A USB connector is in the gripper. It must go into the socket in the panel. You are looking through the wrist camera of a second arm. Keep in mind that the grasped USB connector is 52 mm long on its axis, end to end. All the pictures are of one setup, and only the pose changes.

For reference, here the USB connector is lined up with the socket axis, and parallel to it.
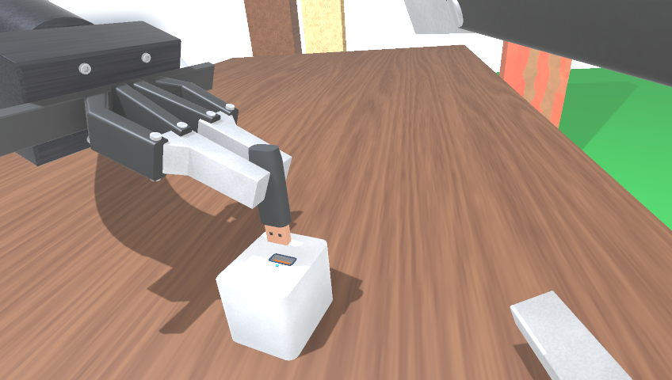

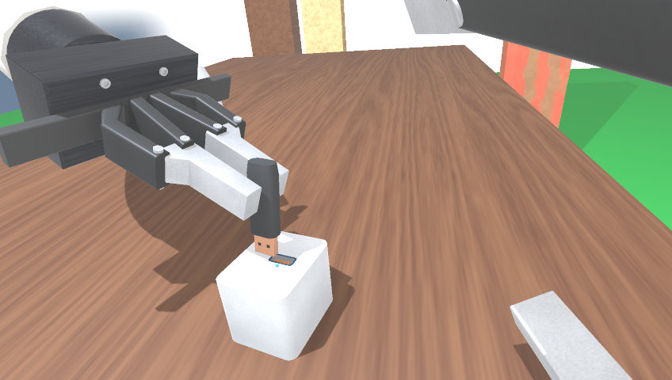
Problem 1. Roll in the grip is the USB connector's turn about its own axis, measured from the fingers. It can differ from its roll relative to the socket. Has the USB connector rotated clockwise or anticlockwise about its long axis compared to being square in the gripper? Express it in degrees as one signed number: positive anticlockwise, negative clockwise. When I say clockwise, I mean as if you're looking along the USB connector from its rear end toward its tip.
+8
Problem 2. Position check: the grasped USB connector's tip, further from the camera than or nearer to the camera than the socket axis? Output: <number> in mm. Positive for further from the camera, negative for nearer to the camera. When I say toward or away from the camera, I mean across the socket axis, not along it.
+6
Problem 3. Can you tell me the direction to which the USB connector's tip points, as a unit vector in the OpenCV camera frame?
[-0.03, 0.92, 0.40]

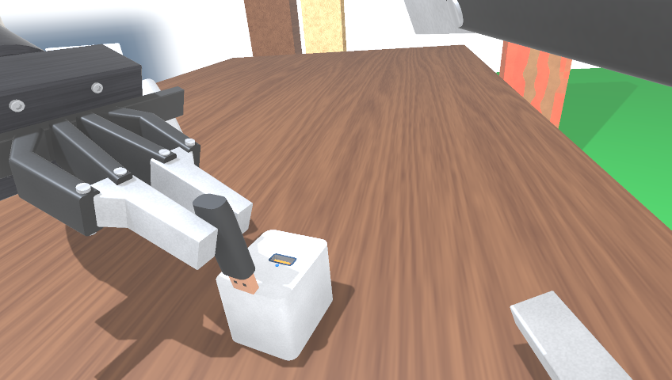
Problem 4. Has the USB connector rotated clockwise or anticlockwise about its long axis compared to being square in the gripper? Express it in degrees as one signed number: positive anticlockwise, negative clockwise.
0
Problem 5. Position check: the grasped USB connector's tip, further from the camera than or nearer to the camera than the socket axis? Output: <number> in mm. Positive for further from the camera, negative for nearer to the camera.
-20
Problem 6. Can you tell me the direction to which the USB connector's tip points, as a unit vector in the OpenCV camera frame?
[0.14, 0.81, 0.57]

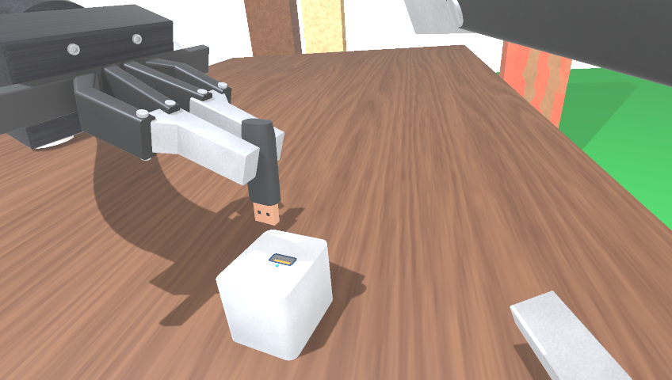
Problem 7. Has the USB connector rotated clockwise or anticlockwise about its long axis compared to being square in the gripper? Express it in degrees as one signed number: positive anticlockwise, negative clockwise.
-1
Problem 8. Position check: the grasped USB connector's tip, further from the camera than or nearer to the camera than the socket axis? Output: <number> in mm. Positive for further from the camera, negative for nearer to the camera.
+3
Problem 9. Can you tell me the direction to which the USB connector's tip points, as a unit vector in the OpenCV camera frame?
[0.01, 0.90, 0.43]

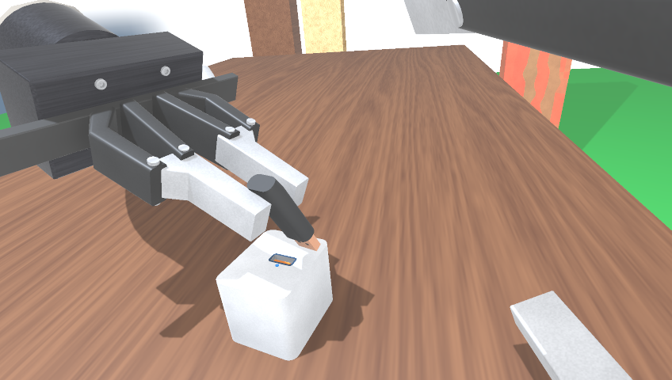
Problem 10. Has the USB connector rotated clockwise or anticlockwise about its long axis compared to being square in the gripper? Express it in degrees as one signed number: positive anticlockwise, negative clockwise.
-3
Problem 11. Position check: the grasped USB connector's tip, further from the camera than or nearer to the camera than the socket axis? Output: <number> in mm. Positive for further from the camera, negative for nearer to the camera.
-3
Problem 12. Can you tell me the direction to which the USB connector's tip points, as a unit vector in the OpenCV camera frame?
[0.35, 0.61, 0.71]

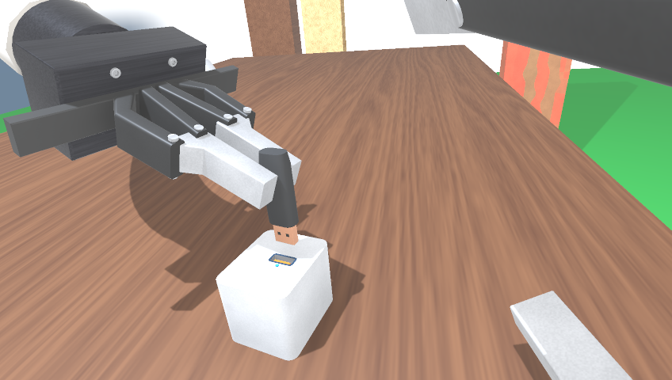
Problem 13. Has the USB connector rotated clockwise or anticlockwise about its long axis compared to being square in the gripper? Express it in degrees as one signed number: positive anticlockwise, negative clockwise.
+3
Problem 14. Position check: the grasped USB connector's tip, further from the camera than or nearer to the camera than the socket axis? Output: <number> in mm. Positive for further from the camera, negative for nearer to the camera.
+6
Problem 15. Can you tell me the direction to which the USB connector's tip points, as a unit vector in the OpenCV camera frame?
[0.07, 0.89, 0.45]

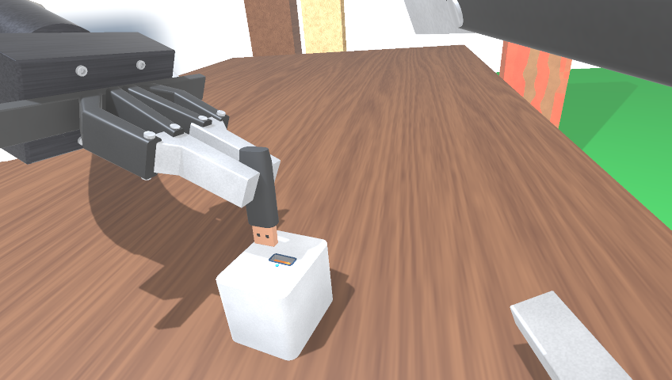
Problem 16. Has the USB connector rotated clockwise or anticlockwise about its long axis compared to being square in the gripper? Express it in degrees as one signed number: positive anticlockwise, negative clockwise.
0
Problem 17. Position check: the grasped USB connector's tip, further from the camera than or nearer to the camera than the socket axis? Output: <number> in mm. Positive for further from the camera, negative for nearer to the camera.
+5
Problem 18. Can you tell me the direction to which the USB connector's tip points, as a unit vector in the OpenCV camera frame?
[0.04, 0.92, 0.38]

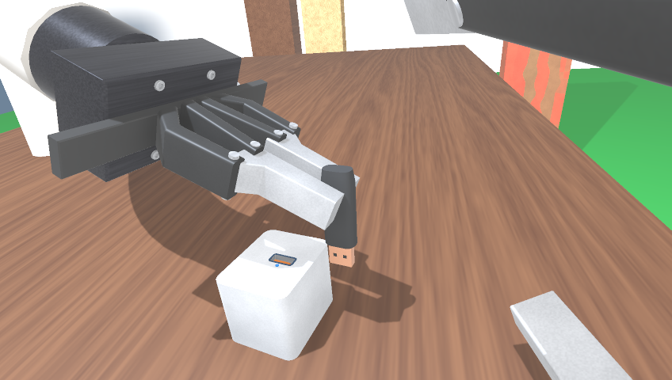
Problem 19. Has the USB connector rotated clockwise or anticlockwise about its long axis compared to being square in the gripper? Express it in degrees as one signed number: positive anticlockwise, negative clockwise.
+1
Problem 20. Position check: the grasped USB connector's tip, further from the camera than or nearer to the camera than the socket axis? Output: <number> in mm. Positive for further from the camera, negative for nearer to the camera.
-11
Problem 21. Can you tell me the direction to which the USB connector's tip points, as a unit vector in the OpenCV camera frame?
[0.05, 0.91, 0.41]
